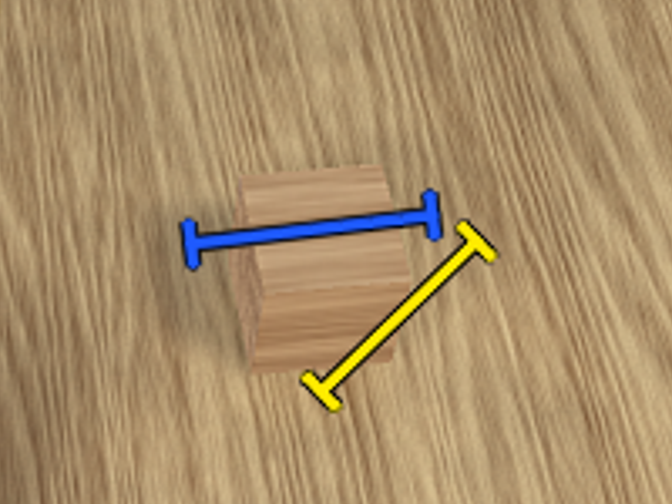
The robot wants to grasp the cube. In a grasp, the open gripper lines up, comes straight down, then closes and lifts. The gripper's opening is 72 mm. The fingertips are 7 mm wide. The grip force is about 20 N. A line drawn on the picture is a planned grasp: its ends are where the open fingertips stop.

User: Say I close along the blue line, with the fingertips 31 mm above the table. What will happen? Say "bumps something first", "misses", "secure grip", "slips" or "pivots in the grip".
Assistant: secure grip
